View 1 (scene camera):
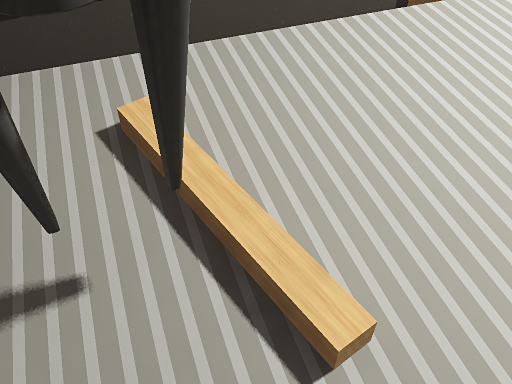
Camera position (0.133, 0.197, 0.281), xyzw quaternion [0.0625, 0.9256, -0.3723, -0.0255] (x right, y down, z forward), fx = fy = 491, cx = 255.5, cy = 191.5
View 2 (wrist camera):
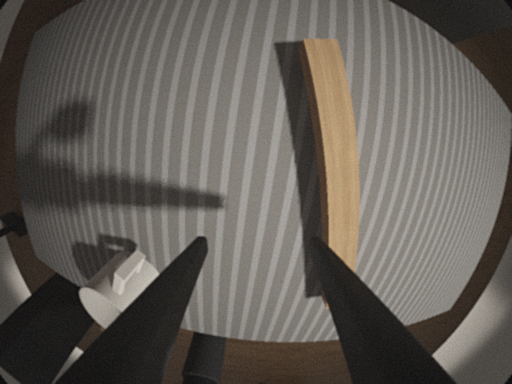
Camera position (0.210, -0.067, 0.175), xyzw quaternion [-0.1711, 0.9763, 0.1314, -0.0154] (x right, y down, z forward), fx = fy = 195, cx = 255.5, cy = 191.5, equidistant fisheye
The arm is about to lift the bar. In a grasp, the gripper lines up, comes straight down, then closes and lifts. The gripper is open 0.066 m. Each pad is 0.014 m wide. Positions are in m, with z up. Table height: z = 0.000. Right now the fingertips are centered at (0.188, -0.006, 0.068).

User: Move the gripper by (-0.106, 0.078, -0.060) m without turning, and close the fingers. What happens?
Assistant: A finger hits the bar on the way in.

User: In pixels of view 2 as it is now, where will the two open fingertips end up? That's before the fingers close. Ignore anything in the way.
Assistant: (291, 296) and (342, 291)

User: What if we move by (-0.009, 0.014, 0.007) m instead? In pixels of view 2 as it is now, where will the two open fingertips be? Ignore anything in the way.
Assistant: (214, 271) and (314, 270)

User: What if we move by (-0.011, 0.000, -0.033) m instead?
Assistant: (230, 228) and (311, 227)

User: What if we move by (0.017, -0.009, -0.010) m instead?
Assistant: (191, 218) and (289, 220)

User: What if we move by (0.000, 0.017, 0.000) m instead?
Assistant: (202, 263) and (298, 264)

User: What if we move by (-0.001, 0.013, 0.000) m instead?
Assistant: (205, 259) and (302, 261)

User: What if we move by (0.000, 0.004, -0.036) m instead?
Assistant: (216, 225) and (297, 226)

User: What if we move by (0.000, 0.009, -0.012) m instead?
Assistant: (208, 245) and (300, 246)
